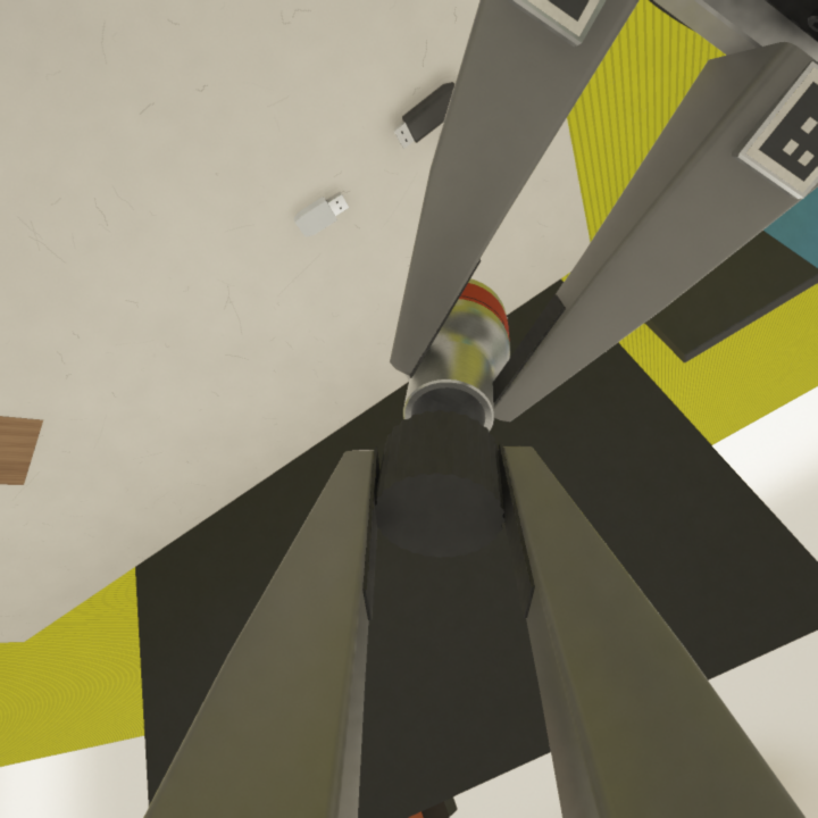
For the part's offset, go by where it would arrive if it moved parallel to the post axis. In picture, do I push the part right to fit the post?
Yes

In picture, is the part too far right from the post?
No

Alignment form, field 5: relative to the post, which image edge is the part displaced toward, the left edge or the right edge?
Left edge

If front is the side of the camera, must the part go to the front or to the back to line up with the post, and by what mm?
To the front, 1.8 mm.

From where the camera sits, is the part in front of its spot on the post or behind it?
behind

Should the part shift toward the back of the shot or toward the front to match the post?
Toward the front

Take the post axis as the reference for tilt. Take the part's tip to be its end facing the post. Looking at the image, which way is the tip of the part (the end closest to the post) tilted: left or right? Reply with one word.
left

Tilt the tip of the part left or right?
Right
